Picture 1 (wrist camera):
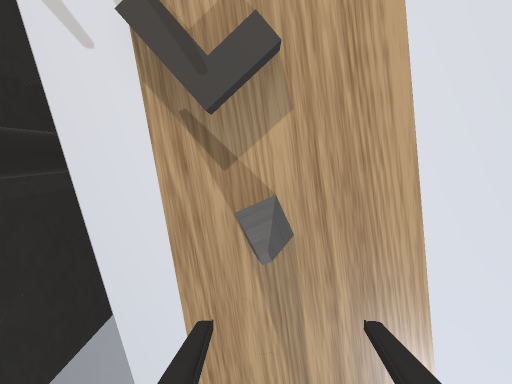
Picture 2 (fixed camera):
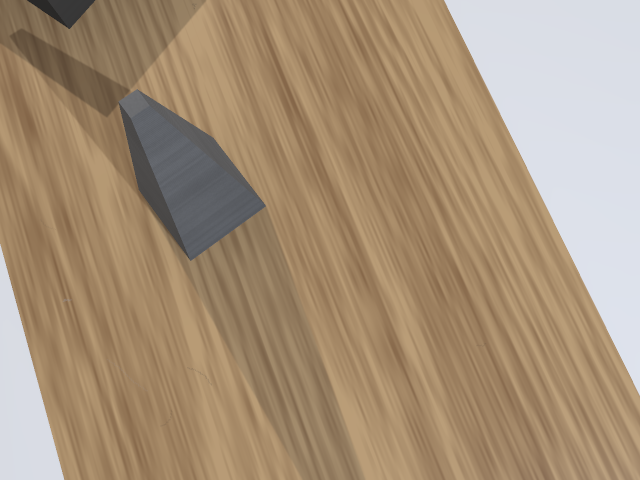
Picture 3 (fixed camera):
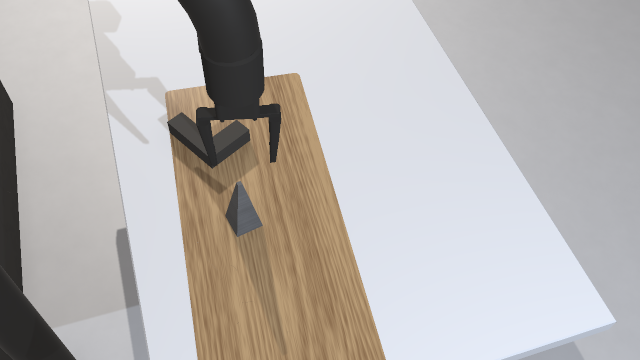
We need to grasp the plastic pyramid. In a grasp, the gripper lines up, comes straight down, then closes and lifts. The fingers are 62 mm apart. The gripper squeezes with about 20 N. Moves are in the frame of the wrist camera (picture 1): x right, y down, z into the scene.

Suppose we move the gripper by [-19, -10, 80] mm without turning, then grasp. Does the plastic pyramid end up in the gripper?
No.

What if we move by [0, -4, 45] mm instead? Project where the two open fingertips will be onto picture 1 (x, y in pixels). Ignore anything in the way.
[224, 283] and [335, 283]

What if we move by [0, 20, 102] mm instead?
[232, 291] and [315, 291]

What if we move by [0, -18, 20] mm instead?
[219, 268] and [349, 268]

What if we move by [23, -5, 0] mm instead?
[268, 313] and [418, 313]

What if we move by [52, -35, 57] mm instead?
[312, 225] and [416, 225]

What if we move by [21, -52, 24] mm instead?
[263, 197] and [389, 196]

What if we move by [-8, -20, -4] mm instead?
[192, 279] and [347, 279]
